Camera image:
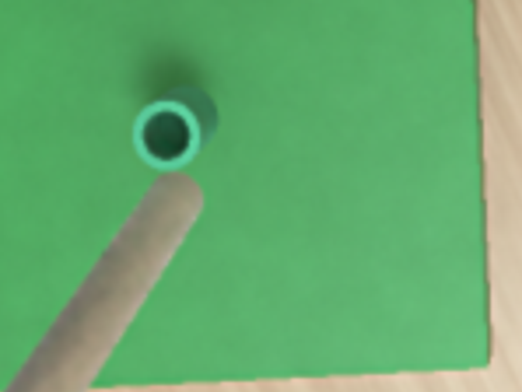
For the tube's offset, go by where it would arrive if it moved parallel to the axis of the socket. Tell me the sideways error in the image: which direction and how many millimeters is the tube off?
Right, 12 mm
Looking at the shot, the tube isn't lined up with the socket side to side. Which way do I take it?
Left
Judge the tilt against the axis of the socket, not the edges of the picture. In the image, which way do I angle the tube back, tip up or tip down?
Tip down
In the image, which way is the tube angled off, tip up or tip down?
Tip up
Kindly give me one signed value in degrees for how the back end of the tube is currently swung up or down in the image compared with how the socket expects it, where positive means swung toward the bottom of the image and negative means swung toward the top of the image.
+8.8°
